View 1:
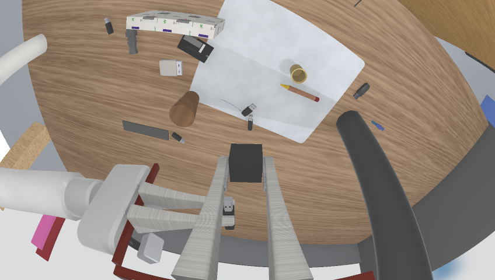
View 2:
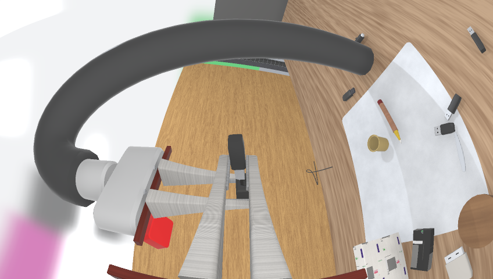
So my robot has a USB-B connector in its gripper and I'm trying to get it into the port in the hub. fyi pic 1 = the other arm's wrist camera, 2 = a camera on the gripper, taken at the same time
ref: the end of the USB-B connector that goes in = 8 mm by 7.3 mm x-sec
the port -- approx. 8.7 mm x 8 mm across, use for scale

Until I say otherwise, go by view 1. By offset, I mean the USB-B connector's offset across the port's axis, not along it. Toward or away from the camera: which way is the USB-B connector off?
Toward the camera

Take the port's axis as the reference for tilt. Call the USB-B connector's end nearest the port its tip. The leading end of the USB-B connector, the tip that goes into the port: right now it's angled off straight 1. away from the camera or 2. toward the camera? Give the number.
1

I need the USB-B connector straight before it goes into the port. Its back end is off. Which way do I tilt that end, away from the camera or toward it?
Away from the camera.

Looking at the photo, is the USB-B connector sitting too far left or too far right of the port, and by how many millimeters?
Too far left, 14 mm
